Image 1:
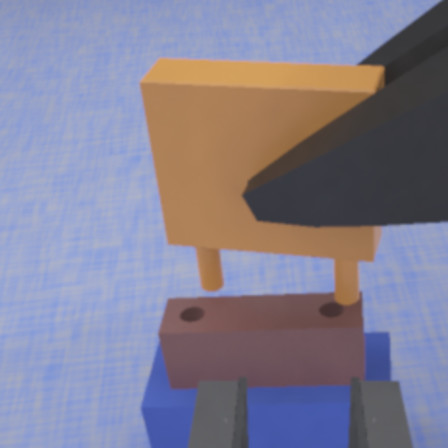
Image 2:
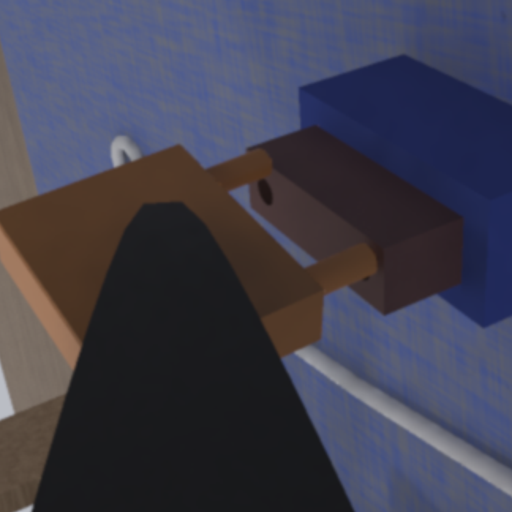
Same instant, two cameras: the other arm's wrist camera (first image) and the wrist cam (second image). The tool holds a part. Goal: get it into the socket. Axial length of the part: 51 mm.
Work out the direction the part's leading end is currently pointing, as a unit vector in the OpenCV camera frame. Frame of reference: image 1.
[0.06, 0.74, 0.67]
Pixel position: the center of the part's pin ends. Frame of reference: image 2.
(315, 206)
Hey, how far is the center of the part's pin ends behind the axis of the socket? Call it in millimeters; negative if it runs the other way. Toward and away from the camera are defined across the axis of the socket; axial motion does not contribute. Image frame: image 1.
5
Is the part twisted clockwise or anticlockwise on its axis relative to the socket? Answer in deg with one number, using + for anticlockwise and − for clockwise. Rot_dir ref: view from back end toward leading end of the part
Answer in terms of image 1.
-10
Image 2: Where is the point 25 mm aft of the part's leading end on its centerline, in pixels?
(190, 257)
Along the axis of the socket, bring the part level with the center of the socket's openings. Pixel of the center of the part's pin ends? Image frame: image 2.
(318, 205)
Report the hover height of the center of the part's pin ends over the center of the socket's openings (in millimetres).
1
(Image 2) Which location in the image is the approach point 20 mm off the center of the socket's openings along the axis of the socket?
(212, 262)
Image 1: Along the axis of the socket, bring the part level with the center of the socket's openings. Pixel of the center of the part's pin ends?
(279, 295)
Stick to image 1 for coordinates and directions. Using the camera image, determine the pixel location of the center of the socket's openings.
(261, 312)
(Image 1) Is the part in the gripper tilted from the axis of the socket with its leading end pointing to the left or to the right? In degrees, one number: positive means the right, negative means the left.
-2
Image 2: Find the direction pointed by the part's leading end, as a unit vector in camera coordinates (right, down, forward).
[0.87, -0.35, 0.36]
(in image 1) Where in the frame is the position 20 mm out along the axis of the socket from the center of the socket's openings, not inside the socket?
(251, 233)
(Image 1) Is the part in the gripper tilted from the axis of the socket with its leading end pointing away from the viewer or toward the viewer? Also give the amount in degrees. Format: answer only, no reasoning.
2 deg away
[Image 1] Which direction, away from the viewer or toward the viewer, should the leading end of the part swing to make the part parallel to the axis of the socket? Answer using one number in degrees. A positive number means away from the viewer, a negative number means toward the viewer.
-2
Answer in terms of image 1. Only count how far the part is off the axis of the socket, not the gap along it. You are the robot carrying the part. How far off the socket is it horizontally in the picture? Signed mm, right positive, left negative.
+4 mm
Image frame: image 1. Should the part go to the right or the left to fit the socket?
It should go to the left.
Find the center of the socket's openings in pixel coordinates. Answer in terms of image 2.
(309, 225)
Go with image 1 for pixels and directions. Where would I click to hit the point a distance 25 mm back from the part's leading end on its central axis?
(270, 194)
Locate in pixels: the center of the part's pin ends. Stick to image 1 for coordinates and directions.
(278, 293)
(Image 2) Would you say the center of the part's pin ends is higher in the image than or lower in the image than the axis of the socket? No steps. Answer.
Higher
